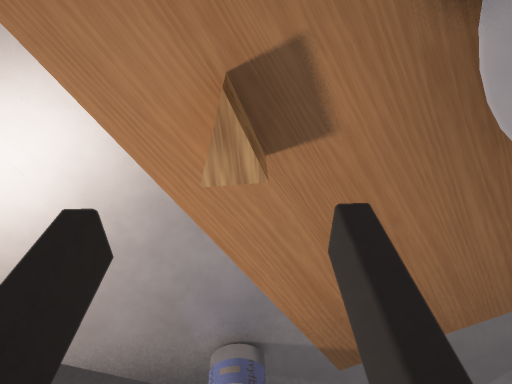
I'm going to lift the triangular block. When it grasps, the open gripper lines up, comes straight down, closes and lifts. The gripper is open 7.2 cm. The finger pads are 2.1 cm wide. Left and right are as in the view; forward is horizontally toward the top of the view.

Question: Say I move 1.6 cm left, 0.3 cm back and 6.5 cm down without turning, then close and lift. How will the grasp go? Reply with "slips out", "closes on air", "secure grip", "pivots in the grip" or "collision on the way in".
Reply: closes on air
